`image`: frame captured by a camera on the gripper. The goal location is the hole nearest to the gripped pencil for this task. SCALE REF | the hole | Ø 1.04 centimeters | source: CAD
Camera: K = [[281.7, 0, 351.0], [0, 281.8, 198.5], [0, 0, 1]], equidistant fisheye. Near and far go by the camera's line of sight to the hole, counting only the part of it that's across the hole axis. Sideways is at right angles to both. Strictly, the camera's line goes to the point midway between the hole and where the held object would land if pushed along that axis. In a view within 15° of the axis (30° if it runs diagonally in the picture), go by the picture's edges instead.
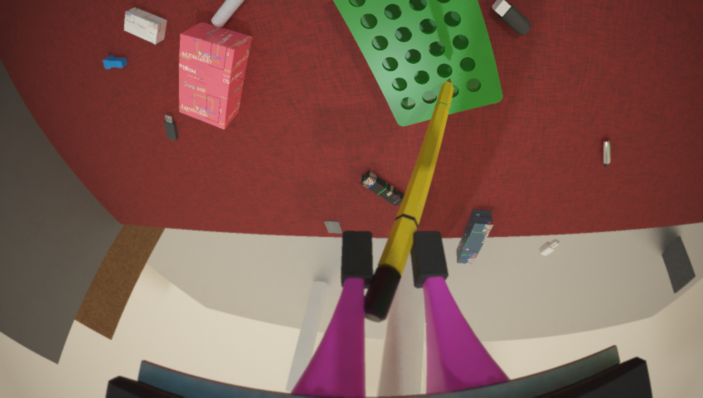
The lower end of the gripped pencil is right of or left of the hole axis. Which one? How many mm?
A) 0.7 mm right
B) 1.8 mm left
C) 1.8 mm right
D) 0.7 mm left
C

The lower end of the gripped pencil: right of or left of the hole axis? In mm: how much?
right, 1.8 mm

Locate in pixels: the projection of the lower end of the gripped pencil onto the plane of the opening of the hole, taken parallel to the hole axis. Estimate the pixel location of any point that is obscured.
(447, 69)

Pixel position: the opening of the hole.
(444, 70)

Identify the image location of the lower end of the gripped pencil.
(449, 79)

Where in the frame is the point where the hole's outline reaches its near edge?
(442, 63)

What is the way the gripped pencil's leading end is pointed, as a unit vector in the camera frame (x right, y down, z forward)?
[0.38, -0.70, 0.60]

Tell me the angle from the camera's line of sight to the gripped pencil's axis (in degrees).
23 degrees

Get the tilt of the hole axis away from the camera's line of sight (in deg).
23 degrees

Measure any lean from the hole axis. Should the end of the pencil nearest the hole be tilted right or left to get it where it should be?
left

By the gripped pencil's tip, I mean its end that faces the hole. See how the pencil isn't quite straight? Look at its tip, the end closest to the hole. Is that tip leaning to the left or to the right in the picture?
Right
